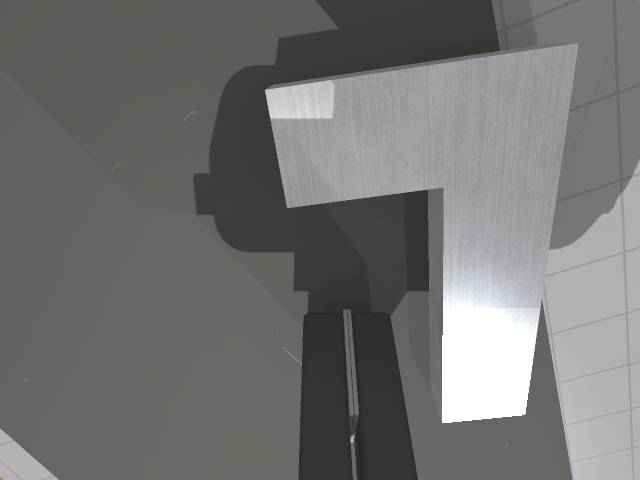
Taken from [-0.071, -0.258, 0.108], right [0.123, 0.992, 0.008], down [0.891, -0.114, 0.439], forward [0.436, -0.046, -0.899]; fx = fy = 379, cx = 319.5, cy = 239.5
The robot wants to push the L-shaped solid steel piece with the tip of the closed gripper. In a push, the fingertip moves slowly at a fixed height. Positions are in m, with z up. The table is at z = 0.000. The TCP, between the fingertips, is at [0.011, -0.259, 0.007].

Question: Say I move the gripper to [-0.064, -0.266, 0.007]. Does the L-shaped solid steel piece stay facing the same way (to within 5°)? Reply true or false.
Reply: false

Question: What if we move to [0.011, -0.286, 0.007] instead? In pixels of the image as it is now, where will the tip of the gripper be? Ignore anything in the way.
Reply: [266, 334]

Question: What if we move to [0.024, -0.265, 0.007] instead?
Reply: [331, 356]
